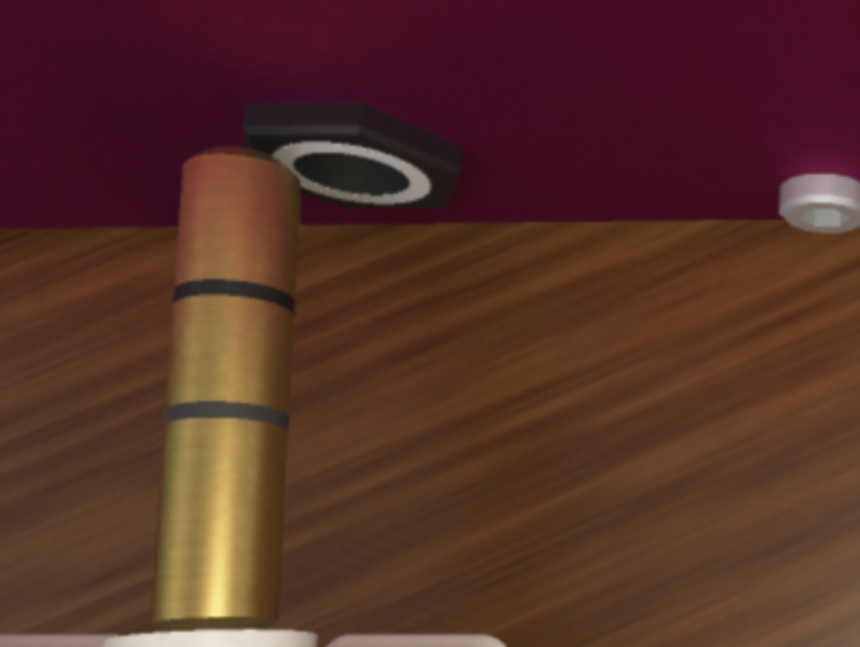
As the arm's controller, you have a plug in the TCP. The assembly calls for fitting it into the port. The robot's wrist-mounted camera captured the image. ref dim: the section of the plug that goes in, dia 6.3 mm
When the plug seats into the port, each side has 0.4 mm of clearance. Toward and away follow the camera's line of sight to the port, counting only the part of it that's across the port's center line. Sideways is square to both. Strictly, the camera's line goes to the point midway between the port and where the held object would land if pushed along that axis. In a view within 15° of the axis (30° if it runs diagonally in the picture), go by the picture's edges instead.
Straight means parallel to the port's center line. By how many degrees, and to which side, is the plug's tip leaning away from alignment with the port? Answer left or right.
3 degrees, left
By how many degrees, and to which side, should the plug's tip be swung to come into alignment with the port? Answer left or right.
3 degrees, right
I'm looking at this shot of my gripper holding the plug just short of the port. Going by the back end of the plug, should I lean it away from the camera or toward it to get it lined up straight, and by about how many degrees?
Away from the camera, 2°
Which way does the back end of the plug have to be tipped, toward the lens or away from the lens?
Away from the lens
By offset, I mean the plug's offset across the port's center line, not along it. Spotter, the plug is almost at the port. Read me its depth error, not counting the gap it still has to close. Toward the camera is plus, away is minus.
+2 mm
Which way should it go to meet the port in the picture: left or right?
Right
